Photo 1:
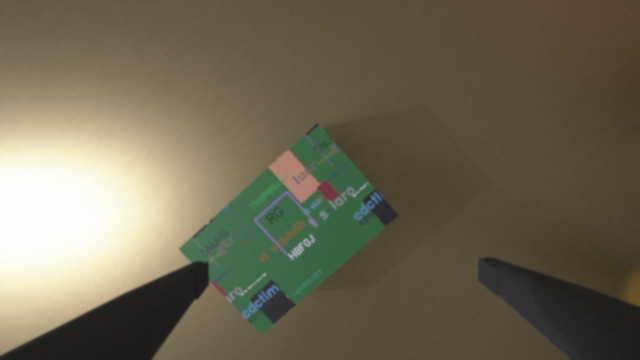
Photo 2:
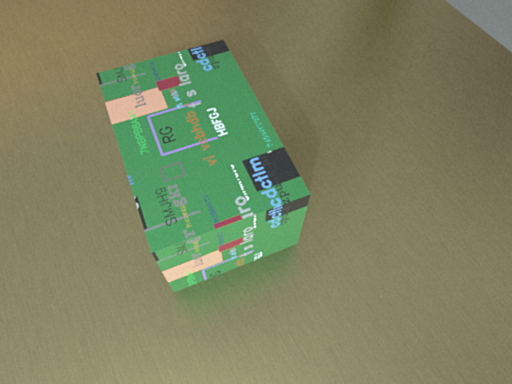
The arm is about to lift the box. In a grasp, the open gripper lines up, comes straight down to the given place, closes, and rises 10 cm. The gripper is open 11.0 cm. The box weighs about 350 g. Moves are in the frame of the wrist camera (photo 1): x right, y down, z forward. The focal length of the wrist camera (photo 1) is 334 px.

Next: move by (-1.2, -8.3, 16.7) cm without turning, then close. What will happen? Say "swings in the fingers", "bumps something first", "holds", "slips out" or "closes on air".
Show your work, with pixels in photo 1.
Open fingertips: (257, 130) and (378, 129)
Their height above the table: 5.8 cm
Way in: clear.
The fingers overlap it by 2.4 cm from their tips.
They meet a corner or a slope.
That's too steep for friction to hold.
Answer: slips out

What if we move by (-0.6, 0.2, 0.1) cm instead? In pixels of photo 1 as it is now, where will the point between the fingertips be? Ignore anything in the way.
(328, 275)

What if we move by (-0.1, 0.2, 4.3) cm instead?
(336, 252)
